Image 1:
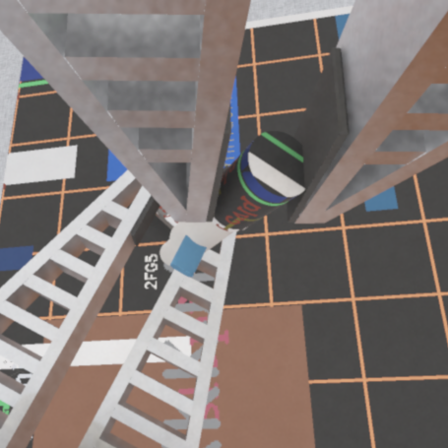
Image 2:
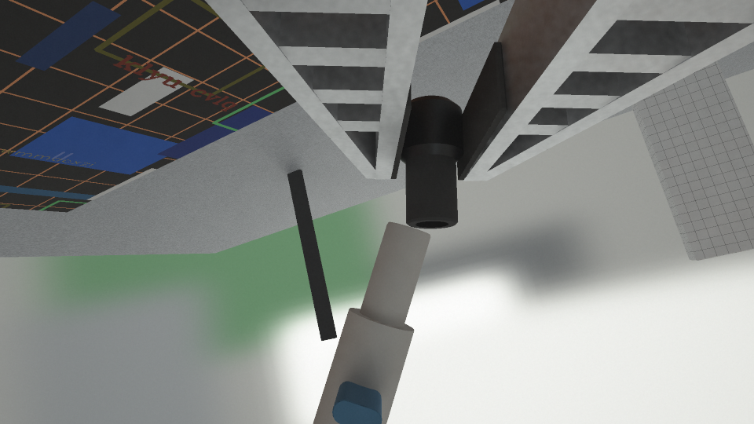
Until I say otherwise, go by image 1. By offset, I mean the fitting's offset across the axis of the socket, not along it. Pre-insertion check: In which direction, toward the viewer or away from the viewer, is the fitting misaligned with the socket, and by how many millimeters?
Toward the viewer, 29.2 mm
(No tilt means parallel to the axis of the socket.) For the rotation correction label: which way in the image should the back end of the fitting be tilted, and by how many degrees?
Left, 18°
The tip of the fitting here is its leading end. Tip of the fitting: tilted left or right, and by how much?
Left by 18°
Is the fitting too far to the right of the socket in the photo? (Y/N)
N
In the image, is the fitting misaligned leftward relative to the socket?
Yes
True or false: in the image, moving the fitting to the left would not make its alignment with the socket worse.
False
